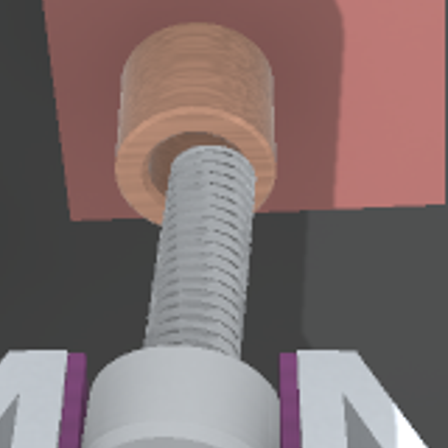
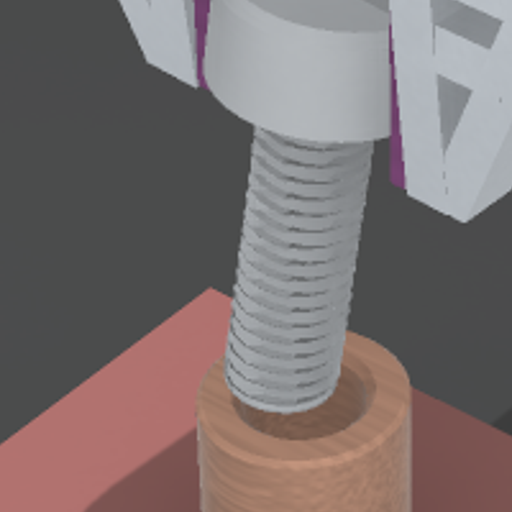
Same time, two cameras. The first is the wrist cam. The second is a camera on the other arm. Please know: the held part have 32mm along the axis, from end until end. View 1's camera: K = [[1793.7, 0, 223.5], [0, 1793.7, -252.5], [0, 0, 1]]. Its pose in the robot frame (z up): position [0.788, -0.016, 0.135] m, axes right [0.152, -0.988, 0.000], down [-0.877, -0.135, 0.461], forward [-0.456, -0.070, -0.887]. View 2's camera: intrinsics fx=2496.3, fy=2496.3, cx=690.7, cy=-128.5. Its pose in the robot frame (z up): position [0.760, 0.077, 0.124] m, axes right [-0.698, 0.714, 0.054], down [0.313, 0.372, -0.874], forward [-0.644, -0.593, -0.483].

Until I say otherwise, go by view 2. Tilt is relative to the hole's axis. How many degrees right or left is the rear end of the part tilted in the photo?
7.7° right.
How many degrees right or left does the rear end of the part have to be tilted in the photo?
7.7° left.
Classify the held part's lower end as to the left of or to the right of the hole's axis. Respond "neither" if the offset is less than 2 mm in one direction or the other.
neither
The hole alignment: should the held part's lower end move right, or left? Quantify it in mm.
1.6 mm right
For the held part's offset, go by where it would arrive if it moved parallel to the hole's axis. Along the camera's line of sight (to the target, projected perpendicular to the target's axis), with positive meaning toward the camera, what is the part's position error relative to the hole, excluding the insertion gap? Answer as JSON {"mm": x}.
{"mm": -0.7}
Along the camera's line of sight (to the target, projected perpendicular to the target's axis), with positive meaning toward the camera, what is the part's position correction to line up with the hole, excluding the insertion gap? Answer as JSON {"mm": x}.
{"mm": 0.7}
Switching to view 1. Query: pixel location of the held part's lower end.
[213, 173]
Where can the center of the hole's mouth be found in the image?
[195, 173]
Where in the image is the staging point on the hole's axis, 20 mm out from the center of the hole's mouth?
[192, 340]
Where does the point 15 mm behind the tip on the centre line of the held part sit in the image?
[197, 308]
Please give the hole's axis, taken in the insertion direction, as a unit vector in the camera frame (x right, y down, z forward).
[0.00, -0.46, 0.89]
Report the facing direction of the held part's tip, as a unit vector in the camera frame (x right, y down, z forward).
[0.08, -0.55, 0.83]
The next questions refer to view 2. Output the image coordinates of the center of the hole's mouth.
[303, 391]
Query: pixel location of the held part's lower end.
[280, 378]
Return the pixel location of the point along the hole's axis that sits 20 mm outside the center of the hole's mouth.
[297, 152]
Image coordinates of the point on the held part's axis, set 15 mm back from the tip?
[305, 198]
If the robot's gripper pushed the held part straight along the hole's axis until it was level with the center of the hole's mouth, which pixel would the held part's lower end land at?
[280, 385]
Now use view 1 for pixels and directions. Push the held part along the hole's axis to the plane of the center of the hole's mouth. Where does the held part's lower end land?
[213, 168]
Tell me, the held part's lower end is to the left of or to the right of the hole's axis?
Right
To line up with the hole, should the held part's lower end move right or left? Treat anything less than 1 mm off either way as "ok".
Left
